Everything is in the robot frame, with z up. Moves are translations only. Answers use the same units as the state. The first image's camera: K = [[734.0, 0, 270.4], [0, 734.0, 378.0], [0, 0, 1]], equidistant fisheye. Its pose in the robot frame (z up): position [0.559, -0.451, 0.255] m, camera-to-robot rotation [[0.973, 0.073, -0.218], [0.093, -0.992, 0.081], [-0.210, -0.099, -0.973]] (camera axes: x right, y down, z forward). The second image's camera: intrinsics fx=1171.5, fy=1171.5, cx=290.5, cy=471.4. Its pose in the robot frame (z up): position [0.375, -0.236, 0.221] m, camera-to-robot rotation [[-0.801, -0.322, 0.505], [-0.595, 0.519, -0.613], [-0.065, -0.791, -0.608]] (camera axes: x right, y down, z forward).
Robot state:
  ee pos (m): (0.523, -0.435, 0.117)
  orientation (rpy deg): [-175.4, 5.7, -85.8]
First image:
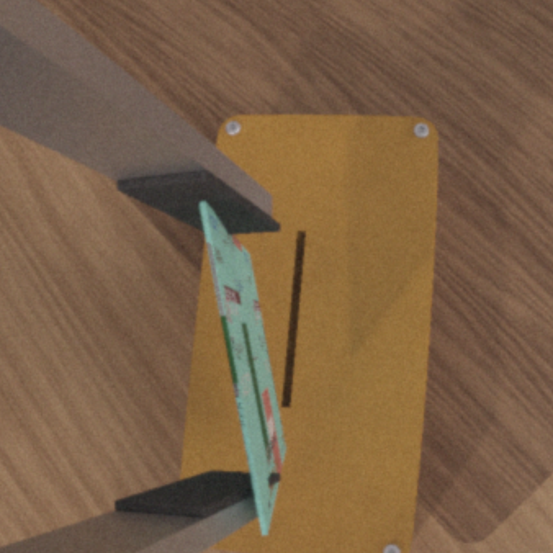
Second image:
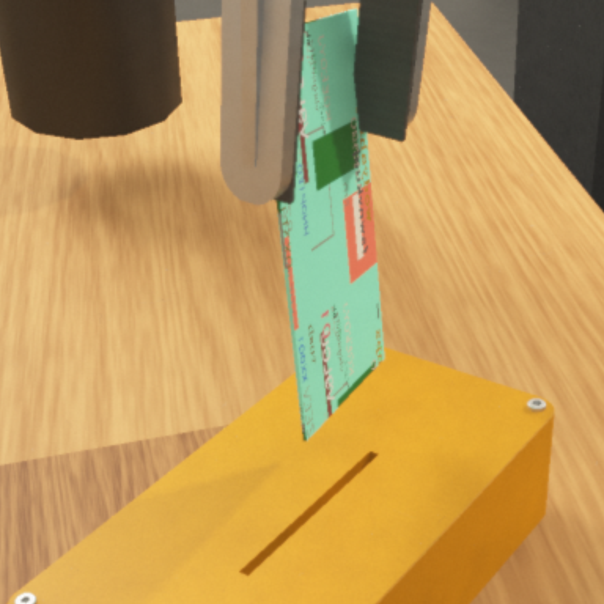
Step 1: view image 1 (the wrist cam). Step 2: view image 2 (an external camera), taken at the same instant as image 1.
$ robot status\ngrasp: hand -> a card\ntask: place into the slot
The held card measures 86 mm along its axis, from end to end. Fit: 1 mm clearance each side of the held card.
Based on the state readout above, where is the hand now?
(0.523, -0.435, 0.117)

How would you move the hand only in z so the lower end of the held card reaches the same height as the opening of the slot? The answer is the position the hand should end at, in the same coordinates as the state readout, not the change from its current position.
(0.523, -0.435, 0.091)
